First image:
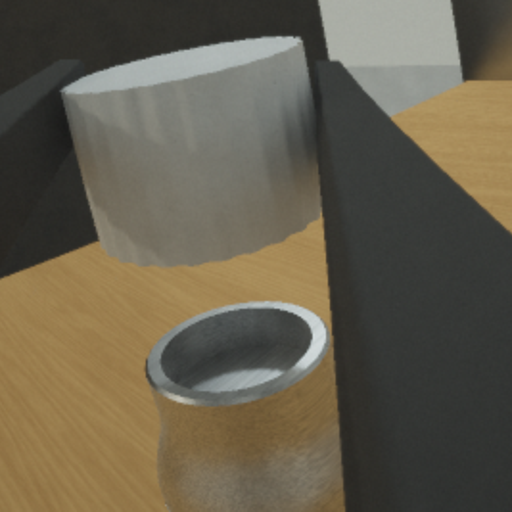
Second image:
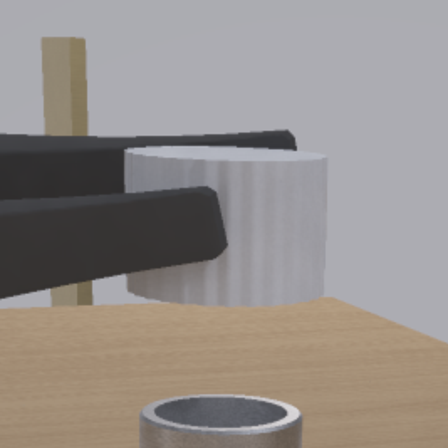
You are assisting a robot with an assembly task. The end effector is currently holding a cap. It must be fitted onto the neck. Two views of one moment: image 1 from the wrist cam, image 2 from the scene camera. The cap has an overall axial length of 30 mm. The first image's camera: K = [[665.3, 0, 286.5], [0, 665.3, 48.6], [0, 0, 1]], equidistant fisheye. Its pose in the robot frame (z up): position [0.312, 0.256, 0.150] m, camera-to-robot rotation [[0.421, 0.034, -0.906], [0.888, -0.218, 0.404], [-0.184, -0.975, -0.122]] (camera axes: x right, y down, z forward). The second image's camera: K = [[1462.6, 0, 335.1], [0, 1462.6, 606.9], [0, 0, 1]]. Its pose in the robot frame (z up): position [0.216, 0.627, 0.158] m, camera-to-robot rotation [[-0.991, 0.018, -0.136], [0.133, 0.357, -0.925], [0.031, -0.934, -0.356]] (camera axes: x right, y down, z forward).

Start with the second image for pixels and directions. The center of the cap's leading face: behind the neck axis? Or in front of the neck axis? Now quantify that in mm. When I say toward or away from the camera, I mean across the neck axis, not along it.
2 mm in front

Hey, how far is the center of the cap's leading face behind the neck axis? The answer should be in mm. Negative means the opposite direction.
-2

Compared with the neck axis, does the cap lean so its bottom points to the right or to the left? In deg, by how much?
0°

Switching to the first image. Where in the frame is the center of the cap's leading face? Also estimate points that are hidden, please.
(214, 214)

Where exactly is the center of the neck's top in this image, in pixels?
(235, 346)

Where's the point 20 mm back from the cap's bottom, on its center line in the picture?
(192, 115)

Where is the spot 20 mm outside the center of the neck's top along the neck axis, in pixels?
(213, 261)

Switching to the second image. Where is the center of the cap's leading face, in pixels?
(226, 290)

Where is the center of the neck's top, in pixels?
(221, 411)

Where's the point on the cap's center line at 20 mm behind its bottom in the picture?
(226, 200)

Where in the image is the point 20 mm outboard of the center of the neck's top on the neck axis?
(221, 327)

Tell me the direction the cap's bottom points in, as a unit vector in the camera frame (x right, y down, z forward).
[-0.03, 0.93, 0.36]

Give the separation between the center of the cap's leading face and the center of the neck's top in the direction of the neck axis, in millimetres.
29

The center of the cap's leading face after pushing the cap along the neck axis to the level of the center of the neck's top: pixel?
(225, 414)

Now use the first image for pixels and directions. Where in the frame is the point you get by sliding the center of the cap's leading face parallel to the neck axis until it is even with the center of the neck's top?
(245, 340)
